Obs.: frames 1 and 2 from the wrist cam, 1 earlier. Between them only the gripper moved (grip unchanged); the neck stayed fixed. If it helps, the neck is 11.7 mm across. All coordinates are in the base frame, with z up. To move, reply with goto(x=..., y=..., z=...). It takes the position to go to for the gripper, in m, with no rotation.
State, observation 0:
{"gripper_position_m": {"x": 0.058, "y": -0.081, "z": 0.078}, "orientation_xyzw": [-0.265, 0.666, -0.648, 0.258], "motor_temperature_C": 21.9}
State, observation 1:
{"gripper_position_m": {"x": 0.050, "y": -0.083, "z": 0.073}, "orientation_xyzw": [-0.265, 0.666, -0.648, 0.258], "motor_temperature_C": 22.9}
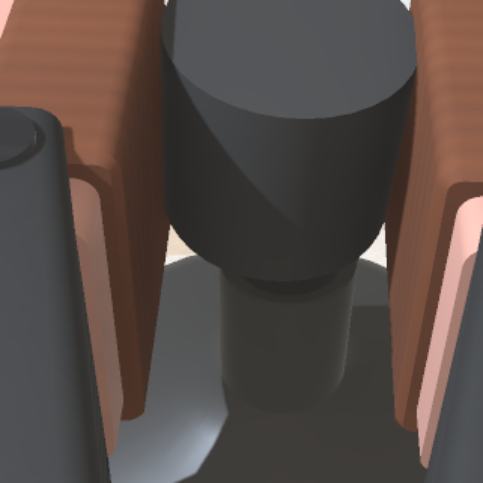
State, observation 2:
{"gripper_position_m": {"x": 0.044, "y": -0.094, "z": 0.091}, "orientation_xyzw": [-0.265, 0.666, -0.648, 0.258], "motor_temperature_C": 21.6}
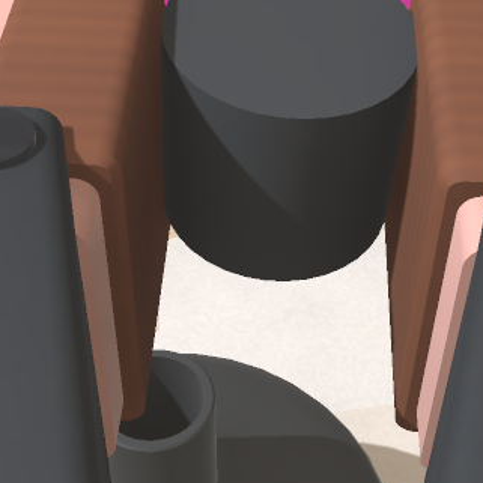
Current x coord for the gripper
0.044 m
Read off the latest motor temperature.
21.6 C
